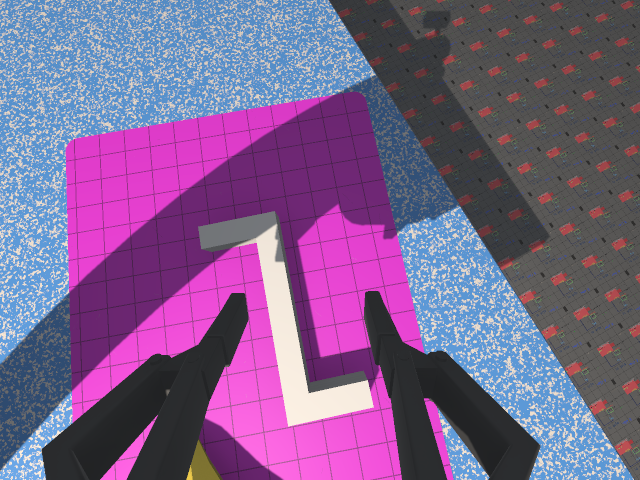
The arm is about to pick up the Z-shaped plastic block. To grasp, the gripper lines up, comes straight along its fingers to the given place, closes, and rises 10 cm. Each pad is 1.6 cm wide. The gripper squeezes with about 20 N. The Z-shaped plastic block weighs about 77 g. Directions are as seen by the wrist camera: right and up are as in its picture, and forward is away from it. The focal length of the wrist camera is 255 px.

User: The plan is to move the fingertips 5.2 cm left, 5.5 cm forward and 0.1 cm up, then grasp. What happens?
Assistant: A finger hits the Z-shaped plastic block on the way in.
